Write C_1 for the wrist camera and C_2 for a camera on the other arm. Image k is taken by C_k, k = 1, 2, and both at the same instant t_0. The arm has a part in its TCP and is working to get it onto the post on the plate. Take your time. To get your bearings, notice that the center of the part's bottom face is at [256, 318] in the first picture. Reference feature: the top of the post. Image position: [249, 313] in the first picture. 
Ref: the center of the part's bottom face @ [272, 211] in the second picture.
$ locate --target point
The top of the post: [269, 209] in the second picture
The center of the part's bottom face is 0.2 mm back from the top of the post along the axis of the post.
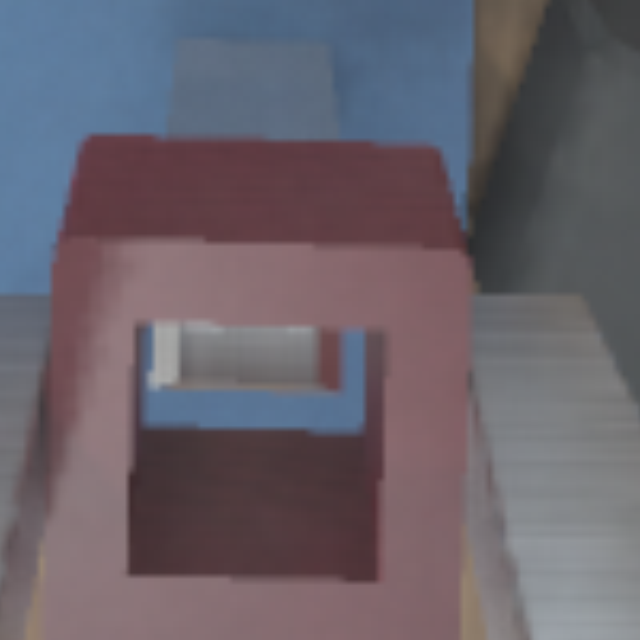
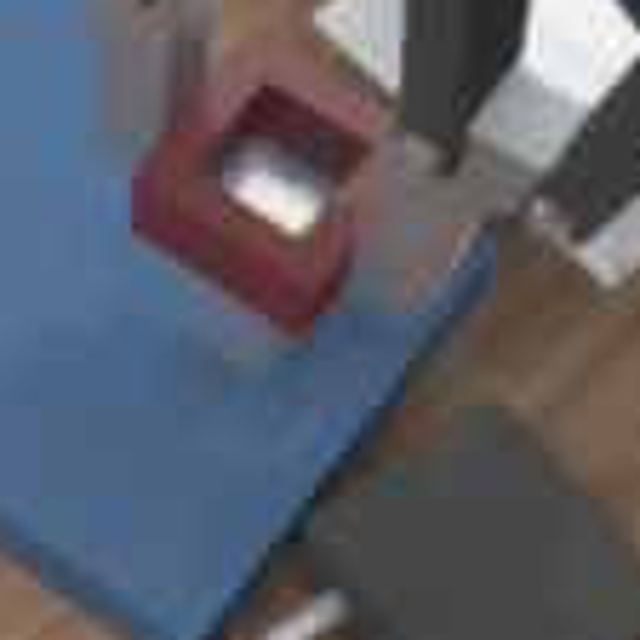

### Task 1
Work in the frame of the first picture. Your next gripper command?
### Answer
It's lined up and straight, so slide it straight on.
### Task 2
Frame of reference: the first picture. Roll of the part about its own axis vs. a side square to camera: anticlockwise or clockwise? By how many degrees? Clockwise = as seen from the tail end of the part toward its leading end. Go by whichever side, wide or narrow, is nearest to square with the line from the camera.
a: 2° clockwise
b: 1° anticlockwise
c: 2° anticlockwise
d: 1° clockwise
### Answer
a
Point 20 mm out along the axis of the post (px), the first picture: [247, 542]
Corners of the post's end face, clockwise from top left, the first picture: [182, 243], [320, 247], [315, 384], [178, 380]
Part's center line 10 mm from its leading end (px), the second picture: [281, 168]
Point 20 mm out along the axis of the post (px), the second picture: [288, 118]
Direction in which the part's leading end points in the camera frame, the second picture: [-0.02, 0.50, 0.87]
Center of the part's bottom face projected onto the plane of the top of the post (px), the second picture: [272, 212]
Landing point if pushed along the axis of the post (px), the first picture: [256, 316]
